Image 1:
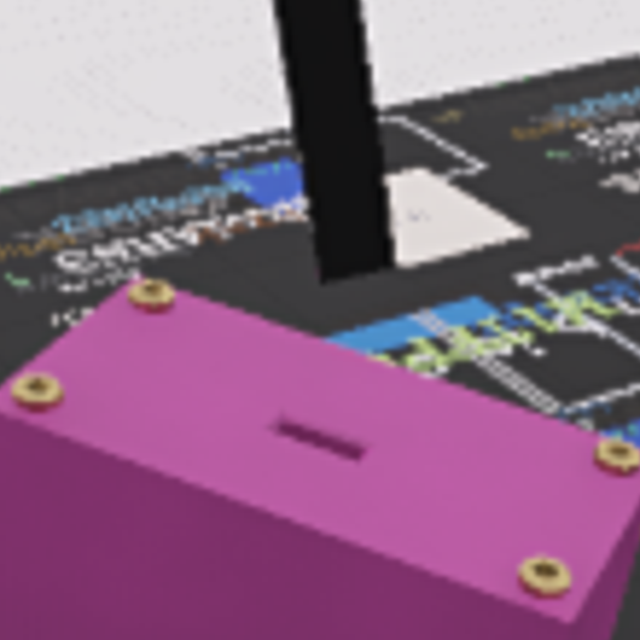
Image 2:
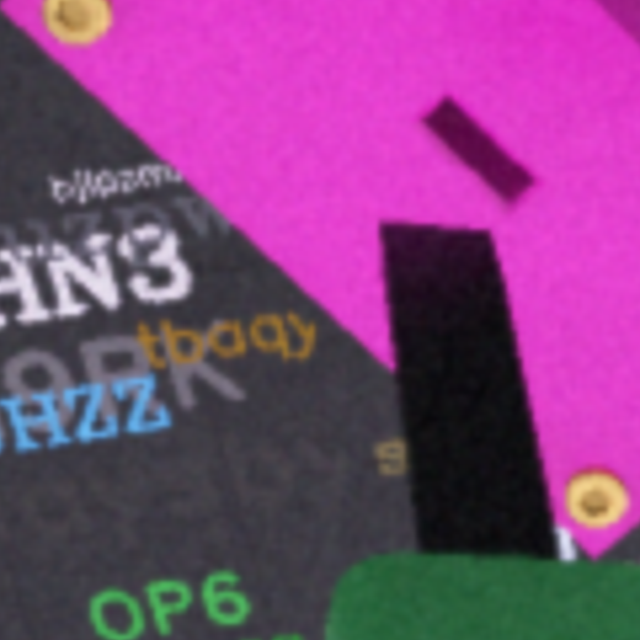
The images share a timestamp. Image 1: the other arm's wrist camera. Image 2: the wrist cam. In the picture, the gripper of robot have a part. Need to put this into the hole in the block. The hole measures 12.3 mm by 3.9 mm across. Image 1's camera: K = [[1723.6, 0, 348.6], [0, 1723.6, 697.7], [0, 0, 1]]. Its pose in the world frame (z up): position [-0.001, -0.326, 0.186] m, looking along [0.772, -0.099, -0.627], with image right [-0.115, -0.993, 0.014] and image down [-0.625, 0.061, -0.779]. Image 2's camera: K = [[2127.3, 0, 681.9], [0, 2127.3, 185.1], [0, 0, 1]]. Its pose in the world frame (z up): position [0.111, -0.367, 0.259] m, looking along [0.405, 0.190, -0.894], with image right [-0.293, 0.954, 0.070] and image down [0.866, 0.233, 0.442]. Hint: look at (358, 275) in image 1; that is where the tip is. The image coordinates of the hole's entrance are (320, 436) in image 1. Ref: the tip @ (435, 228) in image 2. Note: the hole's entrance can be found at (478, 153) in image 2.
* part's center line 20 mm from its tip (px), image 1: (333, 112)
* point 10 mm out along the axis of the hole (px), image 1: (329, 371)
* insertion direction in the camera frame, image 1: [-0.13, 0.74, 0.66]
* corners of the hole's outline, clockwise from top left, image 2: (419, 122), (447, 97), (535, 184), (507, 208)
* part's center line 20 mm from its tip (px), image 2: (459, 371)
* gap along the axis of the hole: 25.0 mm
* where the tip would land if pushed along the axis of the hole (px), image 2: (467, 132)
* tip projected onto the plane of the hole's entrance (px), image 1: (333, 444)
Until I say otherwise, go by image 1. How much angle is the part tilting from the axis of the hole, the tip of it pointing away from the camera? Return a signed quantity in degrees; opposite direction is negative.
-6
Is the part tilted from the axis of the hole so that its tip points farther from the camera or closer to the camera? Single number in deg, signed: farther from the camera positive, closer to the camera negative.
-6
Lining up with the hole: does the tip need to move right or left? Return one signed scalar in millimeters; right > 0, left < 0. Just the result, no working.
-1.9
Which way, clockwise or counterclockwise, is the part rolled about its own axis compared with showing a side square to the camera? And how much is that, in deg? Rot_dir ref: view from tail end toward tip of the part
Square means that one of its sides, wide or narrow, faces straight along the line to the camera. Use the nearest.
Hard to tell from this view: somewhere between 22 deg clockwise and 11 deg counterclockwise. I'd look again from closer, or from another side.
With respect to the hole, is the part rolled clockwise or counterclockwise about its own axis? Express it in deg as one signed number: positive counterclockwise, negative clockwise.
+34
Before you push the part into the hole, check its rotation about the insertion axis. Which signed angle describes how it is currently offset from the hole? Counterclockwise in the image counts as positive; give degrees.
+34°
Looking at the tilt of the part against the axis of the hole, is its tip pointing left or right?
right
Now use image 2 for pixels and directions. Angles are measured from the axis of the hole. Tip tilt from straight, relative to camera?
9° toward the camera.
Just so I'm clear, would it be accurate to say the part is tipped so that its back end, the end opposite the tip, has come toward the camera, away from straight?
No
